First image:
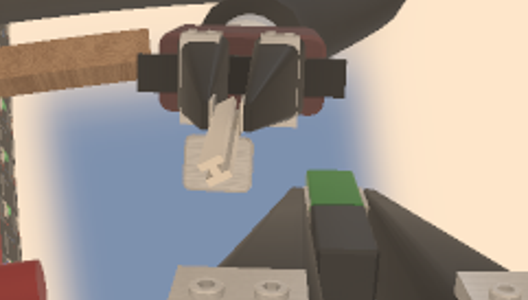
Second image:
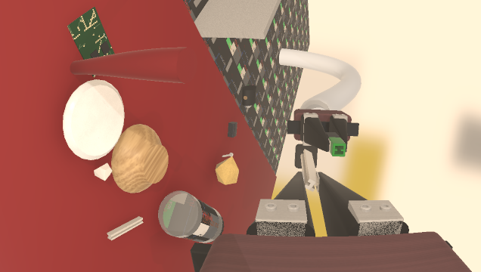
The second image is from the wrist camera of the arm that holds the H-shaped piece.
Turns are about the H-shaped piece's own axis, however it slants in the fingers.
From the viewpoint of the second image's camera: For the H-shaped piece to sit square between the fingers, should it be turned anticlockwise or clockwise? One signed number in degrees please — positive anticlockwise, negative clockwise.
28
